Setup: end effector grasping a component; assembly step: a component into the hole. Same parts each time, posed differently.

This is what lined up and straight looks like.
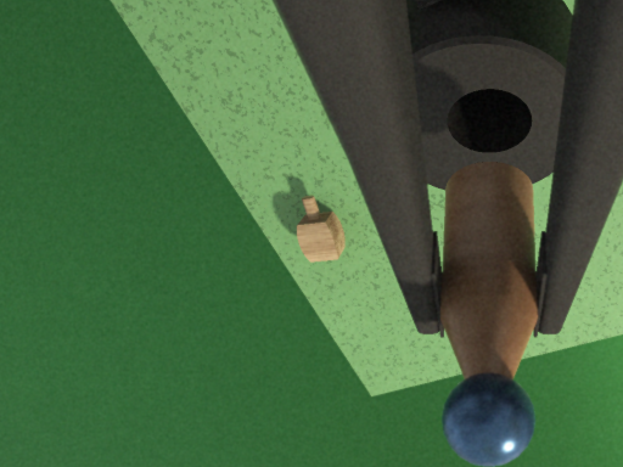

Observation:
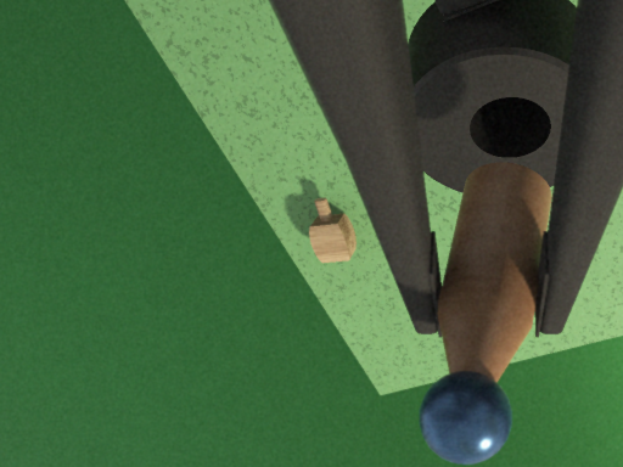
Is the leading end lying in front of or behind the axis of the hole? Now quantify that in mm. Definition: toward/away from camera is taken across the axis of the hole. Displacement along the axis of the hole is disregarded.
5.9 mm in front
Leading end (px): [508, 191]

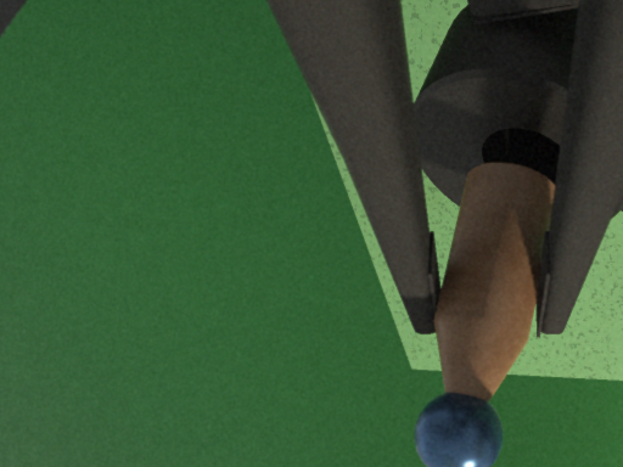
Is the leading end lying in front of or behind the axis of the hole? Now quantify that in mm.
2.1 mm behind
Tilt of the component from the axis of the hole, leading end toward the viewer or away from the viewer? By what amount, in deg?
9.9° toward
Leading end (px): [512, 184]

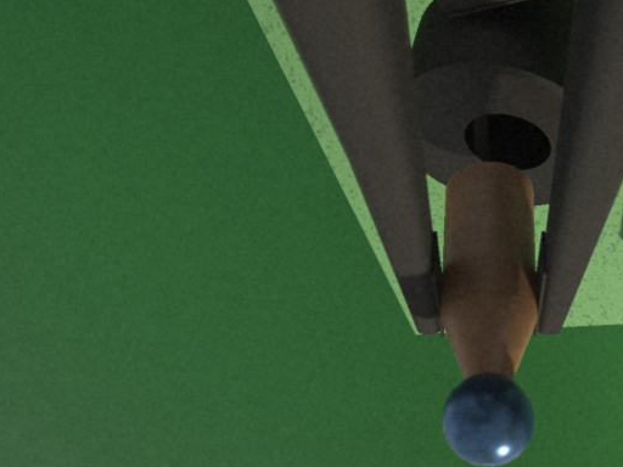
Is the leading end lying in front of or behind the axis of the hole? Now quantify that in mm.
1.6 mm behind
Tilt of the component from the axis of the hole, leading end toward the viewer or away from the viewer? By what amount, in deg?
9.1° away
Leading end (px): [489, 190]

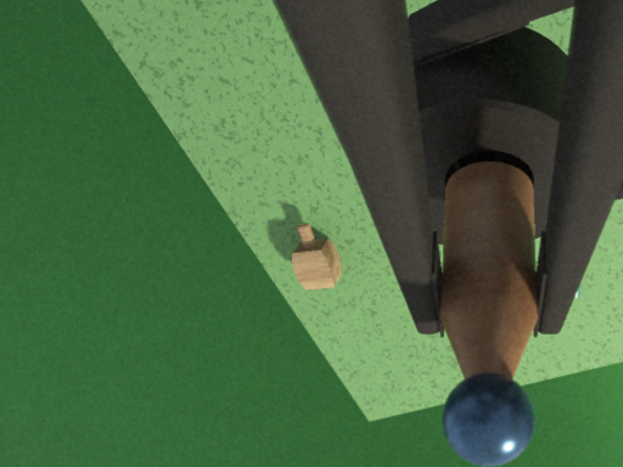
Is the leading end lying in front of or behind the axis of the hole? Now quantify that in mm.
0.1 mm in front
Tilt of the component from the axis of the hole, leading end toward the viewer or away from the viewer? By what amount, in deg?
0.1° toward
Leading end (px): [489, 190]

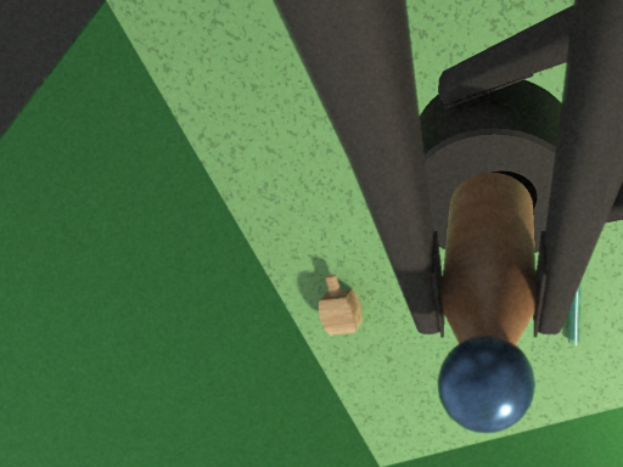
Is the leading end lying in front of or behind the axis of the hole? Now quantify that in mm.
20.9 mm in front
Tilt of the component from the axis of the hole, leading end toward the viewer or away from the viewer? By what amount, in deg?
8.5° away
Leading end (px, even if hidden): [491, 207]

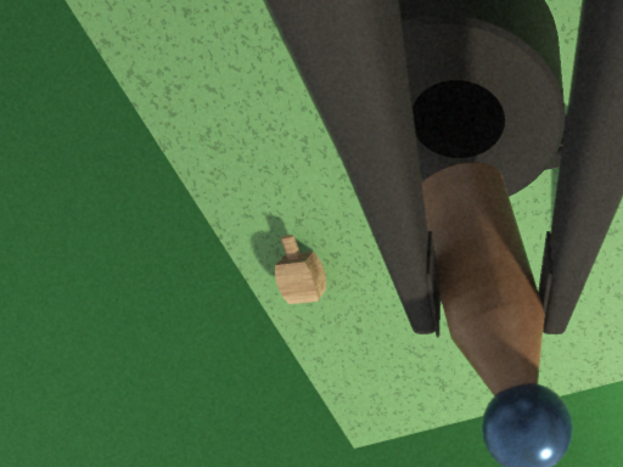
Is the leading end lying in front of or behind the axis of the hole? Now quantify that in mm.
9.7 mm behind
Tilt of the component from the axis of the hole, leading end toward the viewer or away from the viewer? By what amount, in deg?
13.2° toward
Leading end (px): [458, 188]

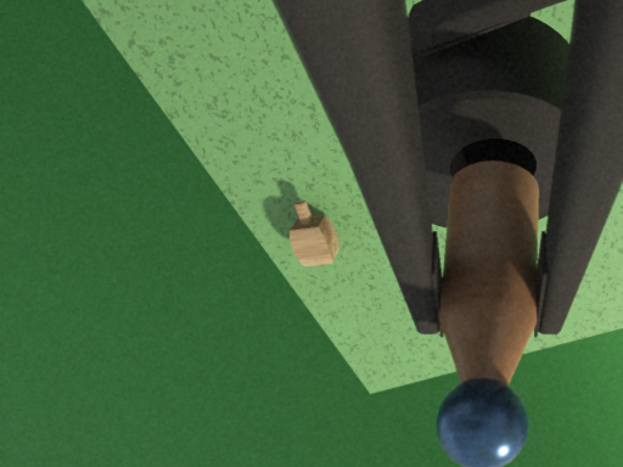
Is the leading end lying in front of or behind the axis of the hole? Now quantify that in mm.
4.0 mm in front
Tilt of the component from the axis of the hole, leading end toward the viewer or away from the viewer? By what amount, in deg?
0.3° away
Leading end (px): [494, 188]
